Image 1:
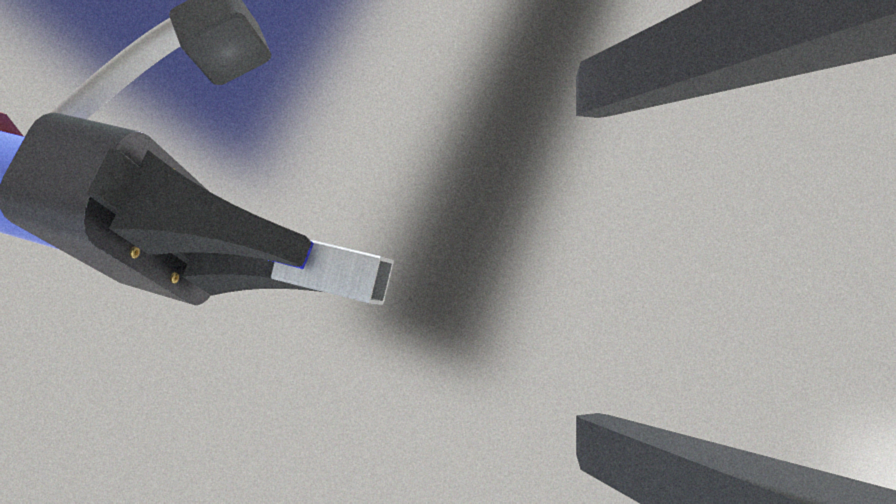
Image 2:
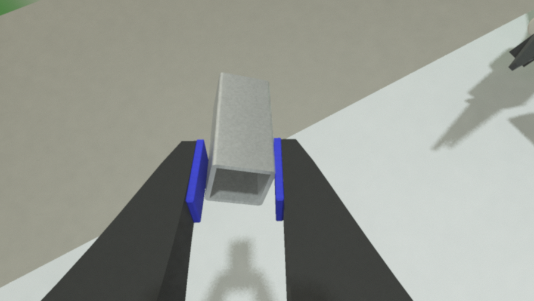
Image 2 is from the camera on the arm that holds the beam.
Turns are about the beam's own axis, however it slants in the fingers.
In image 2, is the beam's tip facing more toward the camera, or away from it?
Away
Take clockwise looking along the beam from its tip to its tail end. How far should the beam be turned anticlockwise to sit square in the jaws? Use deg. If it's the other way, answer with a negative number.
-16
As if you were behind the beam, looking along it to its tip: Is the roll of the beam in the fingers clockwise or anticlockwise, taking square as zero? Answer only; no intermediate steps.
Clockwise
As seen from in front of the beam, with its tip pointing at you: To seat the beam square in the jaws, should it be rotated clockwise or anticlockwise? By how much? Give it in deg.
Clockwise, 16°
